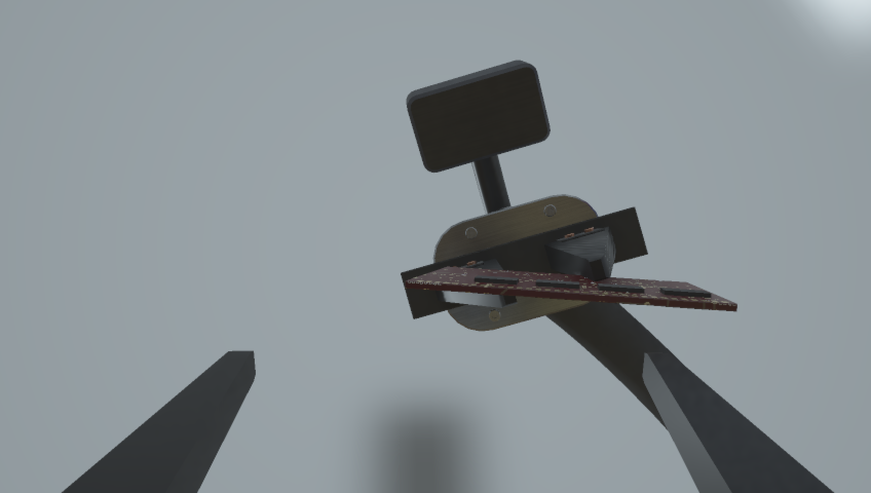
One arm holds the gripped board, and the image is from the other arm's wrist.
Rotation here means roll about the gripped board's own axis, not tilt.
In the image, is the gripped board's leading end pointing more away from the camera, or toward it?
toward

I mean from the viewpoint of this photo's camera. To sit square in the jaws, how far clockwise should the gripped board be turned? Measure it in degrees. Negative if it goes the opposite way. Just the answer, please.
-19.2

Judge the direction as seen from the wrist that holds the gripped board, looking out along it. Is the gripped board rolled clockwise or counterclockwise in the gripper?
counterclockwise
